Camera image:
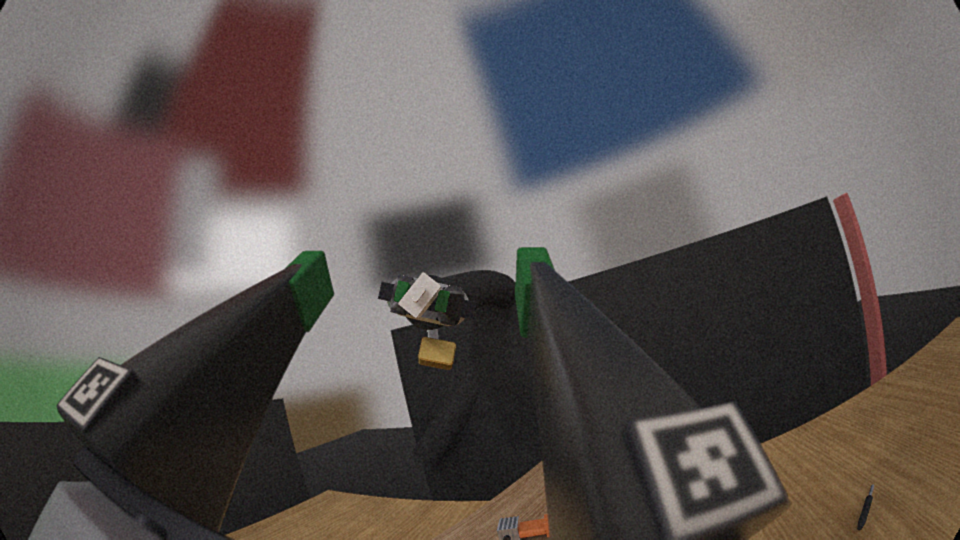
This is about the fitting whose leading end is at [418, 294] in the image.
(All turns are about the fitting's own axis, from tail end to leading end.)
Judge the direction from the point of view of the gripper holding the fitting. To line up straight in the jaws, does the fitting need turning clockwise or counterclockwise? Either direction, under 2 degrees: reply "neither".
Clockwise
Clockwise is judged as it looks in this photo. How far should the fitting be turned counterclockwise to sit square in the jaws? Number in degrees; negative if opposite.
+26
